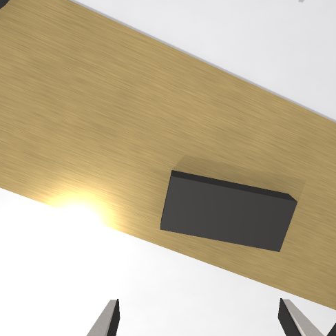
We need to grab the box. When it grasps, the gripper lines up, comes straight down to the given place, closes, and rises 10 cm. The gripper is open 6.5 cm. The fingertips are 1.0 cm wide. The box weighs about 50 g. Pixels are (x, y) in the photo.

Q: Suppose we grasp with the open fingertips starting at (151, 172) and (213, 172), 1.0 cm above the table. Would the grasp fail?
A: Yes
